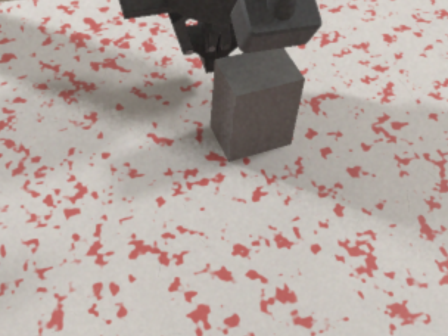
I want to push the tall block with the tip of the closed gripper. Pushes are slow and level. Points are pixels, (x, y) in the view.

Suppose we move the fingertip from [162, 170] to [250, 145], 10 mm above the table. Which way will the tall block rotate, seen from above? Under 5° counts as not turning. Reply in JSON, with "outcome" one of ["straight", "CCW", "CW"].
{"outcome": "CCW"}
